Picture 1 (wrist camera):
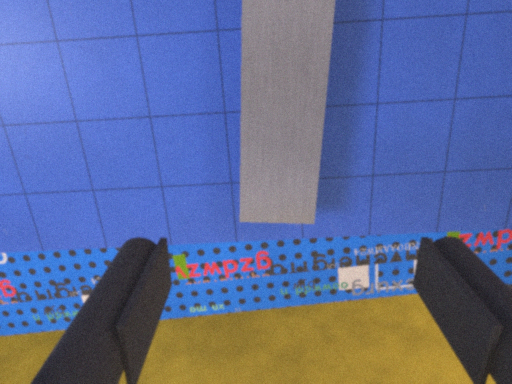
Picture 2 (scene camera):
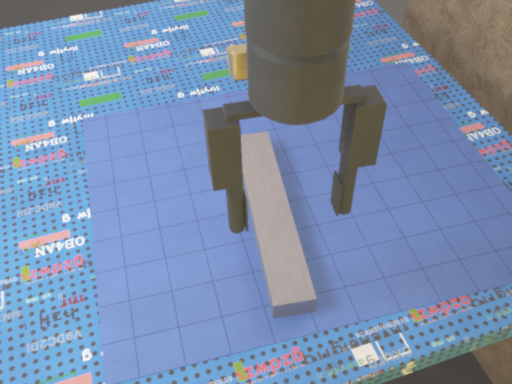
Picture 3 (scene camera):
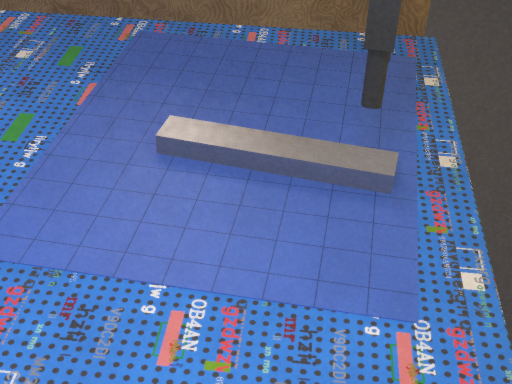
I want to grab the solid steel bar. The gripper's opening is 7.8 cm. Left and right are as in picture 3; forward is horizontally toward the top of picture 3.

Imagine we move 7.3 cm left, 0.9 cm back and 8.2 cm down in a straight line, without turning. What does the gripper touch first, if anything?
Nothing
